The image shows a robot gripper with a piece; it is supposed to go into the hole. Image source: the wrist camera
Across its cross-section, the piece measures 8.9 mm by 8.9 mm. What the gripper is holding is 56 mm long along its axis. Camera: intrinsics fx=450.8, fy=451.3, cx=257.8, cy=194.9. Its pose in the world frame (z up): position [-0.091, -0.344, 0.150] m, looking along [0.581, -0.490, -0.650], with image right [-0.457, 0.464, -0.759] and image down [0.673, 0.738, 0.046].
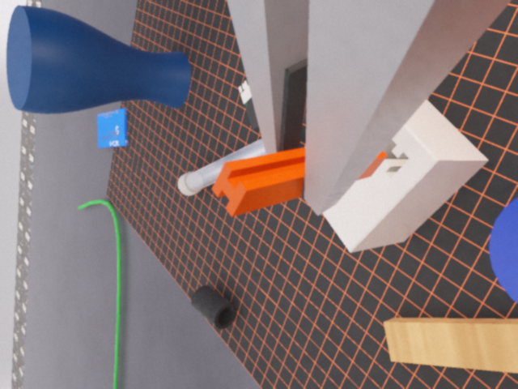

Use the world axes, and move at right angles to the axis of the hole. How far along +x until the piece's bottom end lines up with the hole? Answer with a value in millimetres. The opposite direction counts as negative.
0
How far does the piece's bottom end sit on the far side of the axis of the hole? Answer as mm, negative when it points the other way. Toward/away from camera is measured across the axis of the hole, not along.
1
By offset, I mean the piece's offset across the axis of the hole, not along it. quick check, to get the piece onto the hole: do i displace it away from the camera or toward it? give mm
toward the camera, 1 mm
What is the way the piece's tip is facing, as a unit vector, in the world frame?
[-0.08, -0.12, -0.99]
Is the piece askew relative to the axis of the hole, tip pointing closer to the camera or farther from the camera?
Farther
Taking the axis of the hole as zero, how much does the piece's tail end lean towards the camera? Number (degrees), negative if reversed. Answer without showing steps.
2
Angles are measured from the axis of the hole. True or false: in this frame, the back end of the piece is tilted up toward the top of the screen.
False
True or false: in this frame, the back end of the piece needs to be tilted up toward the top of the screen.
True
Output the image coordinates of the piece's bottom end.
[369, 156]
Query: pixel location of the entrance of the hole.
[391, 158]
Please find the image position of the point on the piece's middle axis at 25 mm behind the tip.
[317, 168]
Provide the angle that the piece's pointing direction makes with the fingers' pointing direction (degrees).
61
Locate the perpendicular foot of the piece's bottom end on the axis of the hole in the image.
[371, 158]
